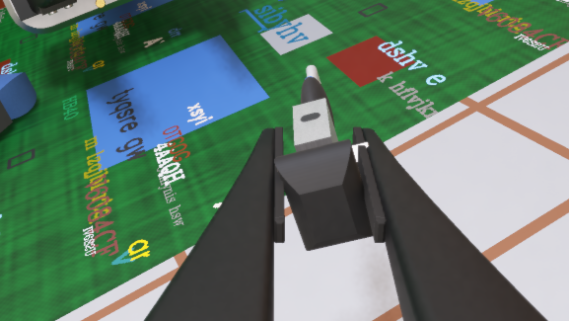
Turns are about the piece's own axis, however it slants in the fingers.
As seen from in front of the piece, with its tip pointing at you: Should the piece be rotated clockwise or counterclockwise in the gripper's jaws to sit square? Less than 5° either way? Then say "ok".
Counterclockwise
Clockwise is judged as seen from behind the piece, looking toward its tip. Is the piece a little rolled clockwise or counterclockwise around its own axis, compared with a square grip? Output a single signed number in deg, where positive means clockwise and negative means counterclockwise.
-17
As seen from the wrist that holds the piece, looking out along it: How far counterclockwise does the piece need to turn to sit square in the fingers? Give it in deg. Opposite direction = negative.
-17
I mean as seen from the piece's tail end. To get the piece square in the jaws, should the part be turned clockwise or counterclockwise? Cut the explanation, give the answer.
Clockwise
